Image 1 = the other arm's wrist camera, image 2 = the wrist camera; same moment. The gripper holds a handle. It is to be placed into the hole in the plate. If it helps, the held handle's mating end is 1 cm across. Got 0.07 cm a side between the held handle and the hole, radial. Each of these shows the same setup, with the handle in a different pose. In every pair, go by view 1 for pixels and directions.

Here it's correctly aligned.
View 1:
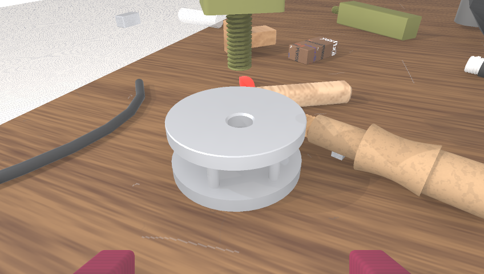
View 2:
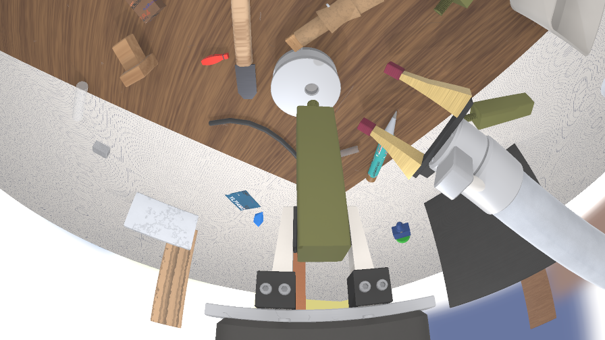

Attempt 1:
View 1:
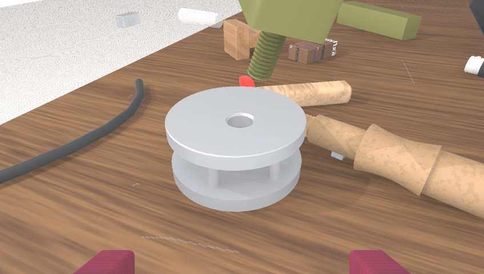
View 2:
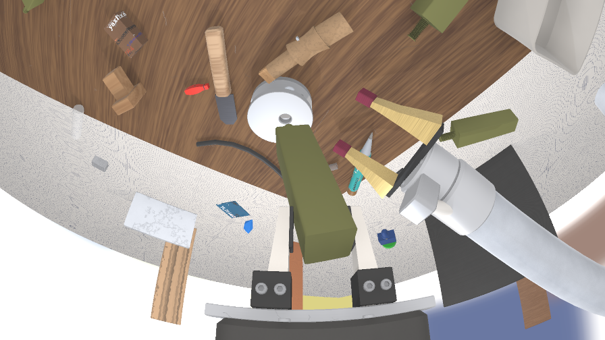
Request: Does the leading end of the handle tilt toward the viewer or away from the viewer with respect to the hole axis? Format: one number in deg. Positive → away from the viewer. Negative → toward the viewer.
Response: 8
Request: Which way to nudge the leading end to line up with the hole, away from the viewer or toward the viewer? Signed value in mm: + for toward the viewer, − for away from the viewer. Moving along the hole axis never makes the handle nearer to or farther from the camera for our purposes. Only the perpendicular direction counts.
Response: -2.5
